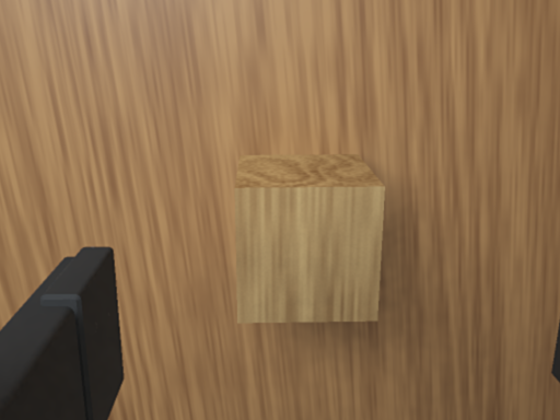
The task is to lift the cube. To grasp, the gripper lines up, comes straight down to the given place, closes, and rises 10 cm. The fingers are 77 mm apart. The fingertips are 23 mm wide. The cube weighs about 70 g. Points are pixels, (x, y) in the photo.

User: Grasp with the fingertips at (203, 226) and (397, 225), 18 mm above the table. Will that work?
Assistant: Yes
